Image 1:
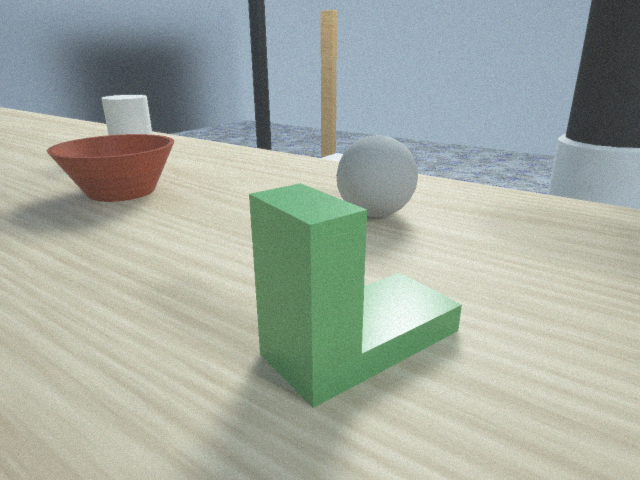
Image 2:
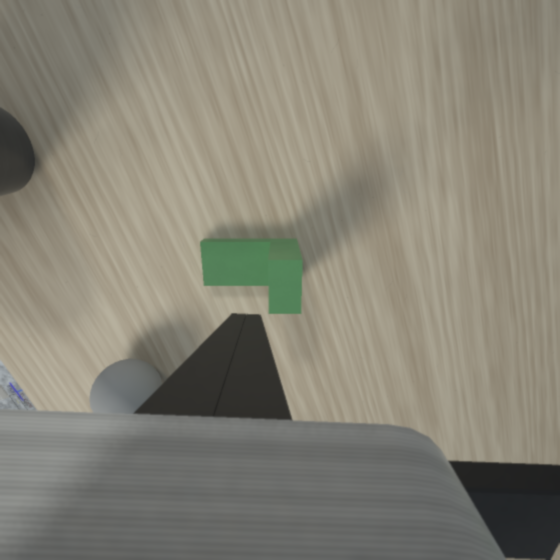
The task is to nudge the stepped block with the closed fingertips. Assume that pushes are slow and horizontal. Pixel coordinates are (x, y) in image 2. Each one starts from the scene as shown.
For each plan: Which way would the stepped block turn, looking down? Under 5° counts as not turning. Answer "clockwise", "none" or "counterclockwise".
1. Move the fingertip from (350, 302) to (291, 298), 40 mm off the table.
clockwise
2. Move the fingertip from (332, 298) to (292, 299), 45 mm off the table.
clockwise
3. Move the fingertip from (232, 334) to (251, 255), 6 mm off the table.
clockwise
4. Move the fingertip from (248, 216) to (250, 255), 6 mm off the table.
counterclockwise
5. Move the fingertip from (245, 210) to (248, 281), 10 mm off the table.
counterclockwise
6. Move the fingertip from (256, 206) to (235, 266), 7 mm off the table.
counterclockwise
